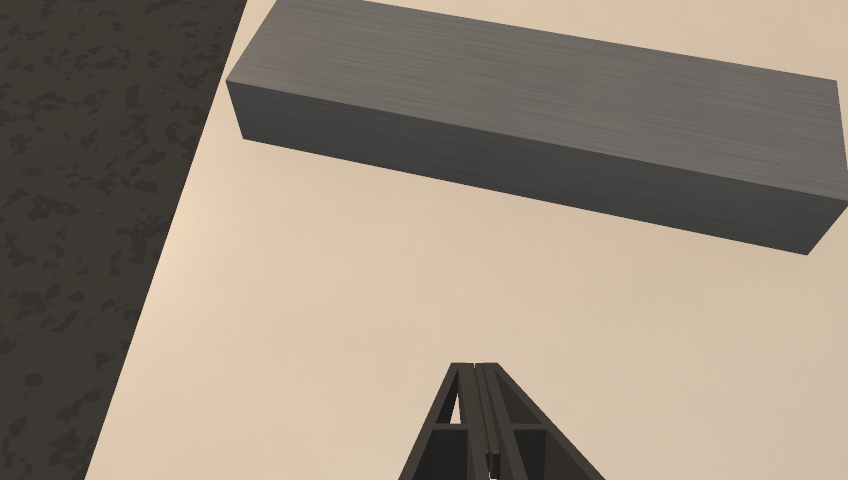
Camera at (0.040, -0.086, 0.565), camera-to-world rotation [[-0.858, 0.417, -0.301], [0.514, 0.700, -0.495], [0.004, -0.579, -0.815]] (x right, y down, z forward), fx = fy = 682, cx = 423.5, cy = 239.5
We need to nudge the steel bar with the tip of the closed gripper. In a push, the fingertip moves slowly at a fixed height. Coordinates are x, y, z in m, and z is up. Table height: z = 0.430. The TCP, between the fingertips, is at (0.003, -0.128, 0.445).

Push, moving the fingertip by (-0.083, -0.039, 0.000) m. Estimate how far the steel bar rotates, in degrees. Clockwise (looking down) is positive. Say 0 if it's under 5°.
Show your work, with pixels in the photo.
The push goes from (474, 373) to (661, 97).
In the photo, it goes mostly up.
The center of mass is at (526, 111). Projected to the push's height, it's at (528, 98).
The push's line passes right of the center of mass.
Pushing up, right of the center of mass, turns it counterclockwise.
Answer: -23
